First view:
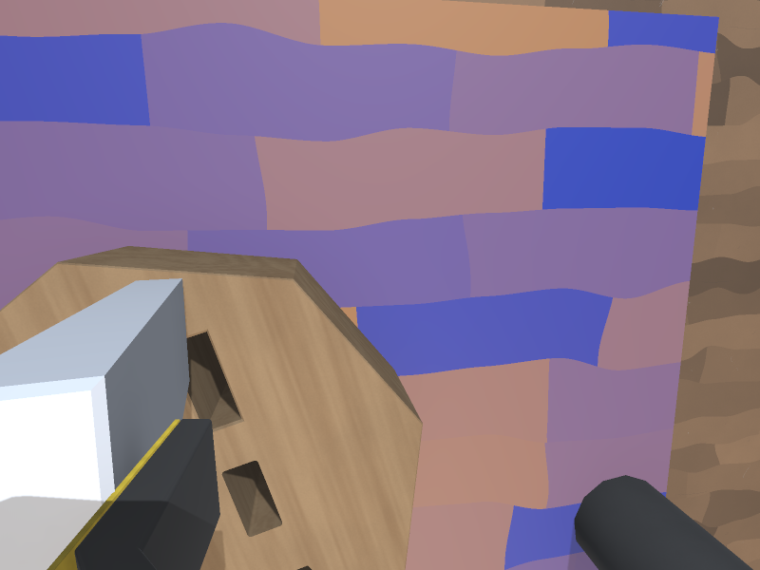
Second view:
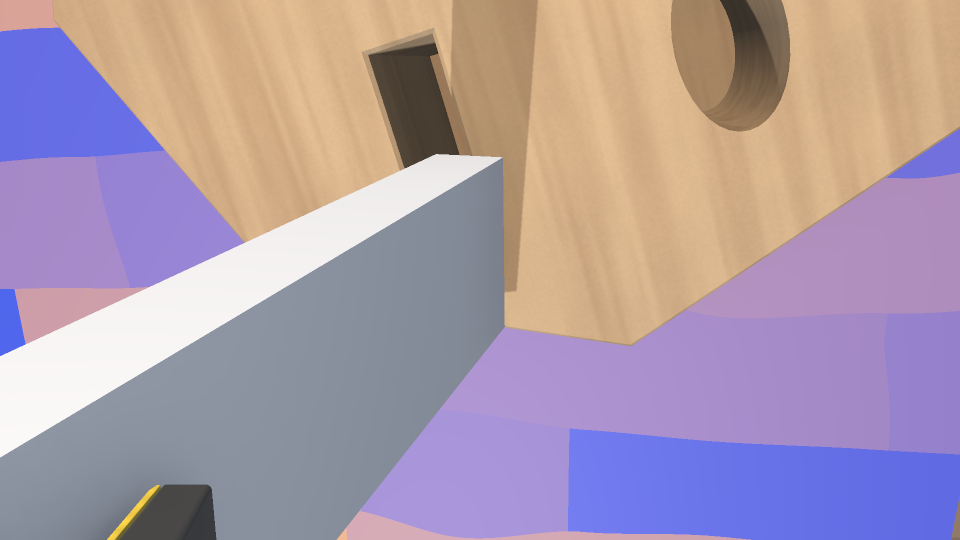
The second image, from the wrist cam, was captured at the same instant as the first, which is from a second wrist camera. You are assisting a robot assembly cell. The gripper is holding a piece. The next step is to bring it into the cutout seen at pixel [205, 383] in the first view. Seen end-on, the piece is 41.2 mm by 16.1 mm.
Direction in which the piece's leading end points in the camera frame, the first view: [-0.34, -0.10, 0.94]
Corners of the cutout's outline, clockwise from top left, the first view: [166, 345], [206, 332], [241, 420], [204, 432]
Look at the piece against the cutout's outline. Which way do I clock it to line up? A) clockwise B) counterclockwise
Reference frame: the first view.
B
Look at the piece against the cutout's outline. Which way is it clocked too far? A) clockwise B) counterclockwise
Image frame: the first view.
A
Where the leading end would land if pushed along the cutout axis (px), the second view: [477, 234]
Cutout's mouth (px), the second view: [425, 131]
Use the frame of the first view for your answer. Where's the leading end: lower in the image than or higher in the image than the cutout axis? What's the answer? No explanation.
Higher
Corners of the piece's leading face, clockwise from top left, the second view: [443, 158], [499, 161], [501, 319], [449, 313]
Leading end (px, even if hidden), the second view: [473, 241]
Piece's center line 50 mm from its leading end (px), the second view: [374, 322]
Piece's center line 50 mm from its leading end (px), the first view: [145, 365]
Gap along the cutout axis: 7 mm
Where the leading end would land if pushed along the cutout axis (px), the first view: [168, 327]
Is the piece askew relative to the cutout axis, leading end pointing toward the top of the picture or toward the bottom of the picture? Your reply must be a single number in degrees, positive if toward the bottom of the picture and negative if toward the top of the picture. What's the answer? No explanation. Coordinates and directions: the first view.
4
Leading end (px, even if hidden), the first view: [163, 331]
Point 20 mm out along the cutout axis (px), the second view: [404, 139]
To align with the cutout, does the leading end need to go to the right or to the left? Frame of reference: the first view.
Right
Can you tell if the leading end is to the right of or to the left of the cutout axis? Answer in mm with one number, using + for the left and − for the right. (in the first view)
12
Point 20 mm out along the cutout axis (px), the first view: [193, 403]
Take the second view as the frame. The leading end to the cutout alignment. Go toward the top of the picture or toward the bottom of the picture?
Up
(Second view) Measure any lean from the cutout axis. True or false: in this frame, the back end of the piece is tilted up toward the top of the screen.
False
